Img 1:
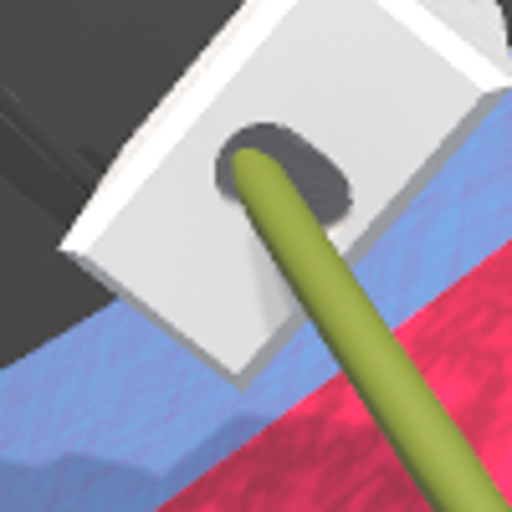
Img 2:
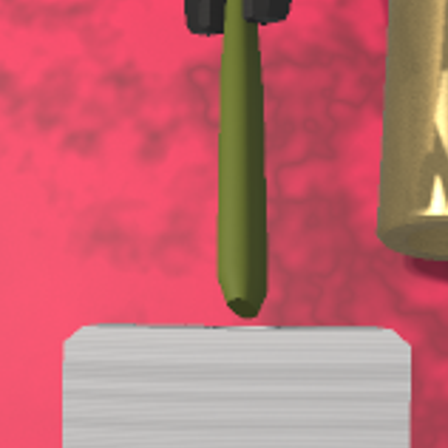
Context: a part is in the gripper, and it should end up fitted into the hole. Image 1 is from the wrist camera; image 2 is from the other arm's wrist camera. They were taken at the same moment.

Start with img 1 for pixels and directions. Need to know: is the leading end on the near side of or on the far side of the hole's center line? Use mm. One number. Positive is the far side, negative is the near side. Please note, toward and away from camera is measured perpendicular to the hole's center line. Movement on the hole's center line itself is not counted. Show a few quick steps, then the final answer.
Img 1: leading end at (248, 168), hole at (283, 187)
Img 2: leading end at (243, 308), hole at (242, 327)
Let g be the gap along the axis, d the offset away from img 1's camera, and s the offset to the right in img 1
s ≈ -3.5 mm
In img 1 it looks -0.7 mm out along the axis: 0.29 g + 0.96 d + 0.03 s = -0.7
In img 2 it looks 2.4 mm out along the axis: 1.0 g + 0.01 d + 0.03 s = 2.4
Solving: g = 2.5 mm, d = -1.4 mm
So: -1.4
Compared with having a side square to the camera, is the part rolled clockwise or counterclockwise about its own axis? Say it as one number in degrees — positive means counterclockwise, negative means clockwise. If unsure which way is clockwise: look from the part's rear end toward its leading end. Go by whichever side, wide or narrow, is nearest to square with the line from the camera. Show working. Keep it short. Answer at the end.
Across its leading end, its midline runs from (235, 174) to (262, 162)
Square to the camera, that would run from (236, 176) to (261, 160)
So it's rolled about 9° clockwise
So: -9
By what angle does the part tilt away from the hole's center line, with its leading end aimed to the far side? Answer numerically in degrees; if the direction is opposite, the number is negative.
-13
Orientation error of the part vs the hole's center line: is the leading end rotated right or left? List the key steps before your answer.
Leading end at (248, 168)
30 mm back along its center line: (386, 381)
If it were straight, that would be at (209, 275)
The difference has a component of 205.0 px right
At about 12.92 px/mm, that's 205.0 / 12.92 = 15.9 mm
Its rear end leans asin(15.9 / 30) = 32° that way, so its leading end points left
So: Left
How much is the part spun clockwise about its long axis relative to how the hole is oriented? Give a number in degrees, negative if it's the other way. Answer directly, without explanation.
32
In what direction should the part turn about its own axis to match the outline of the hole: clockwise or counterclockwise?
Counterclockwise
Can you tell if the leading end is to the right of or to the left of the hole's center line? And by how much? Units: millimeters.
Left, 3.5 mm
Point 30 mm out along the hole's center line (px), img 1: (251, 295)
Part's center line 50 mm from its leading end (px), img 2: (241, 45)
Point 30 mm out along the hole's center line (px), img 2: (245, 99)
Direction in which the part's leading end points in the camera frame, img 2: [0.00, 0.70, -0.72]
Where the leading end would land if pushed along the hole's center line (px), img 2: (242, 328)
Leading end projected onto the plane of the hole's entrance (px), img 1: (251, 161)
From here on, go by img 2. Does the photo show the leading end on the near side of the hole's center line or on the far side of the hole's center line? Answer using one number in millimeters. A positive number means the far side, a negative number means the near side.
-3.8
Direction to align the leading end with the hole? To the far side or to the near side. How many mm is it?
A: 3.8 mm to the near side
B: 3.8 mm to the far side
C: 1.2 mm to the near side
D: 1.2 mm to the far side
B
